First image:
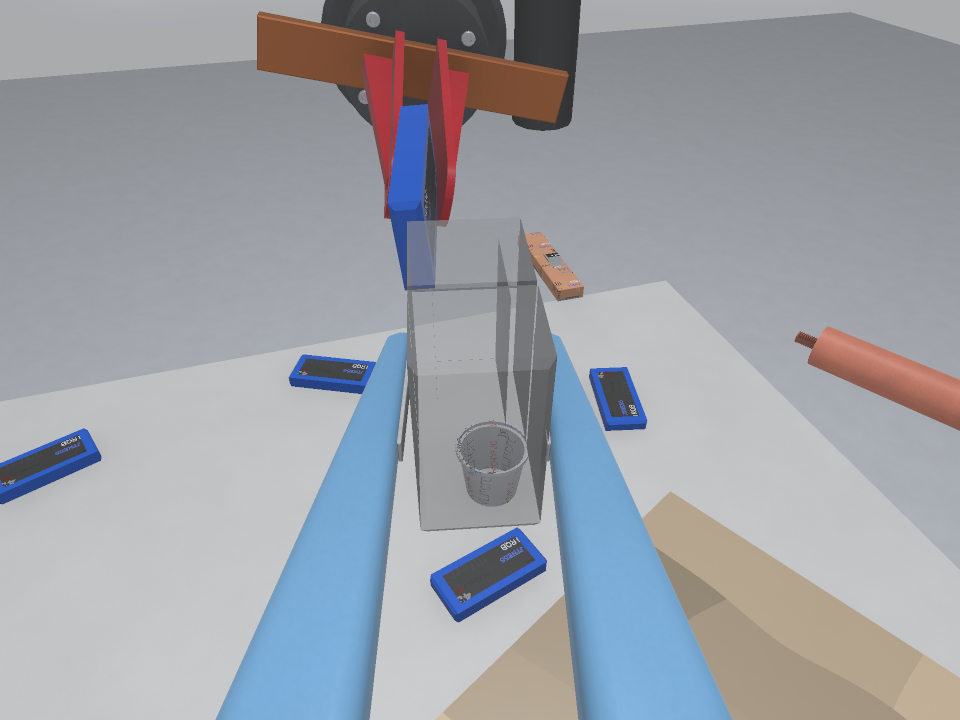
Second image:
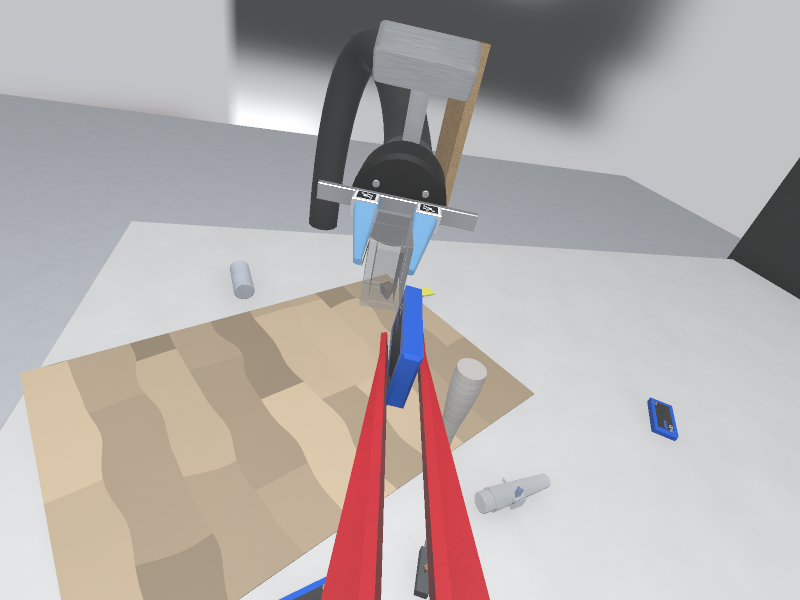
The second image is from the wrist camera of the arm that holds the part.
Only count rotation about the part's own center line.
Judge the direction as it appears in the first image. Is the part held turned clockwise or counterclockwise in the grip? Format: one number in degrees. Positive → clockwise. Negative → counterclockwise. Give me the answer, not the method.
-17

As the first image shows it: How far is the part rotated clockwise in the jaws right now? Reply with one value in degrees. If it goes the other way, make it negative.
-17

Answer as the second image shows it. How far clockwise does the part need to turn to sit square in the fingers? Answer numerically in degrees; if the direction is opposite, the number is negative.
-17

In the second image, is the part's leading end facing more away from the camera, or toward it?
Away

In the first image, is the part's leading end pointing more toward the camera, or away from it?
Toward
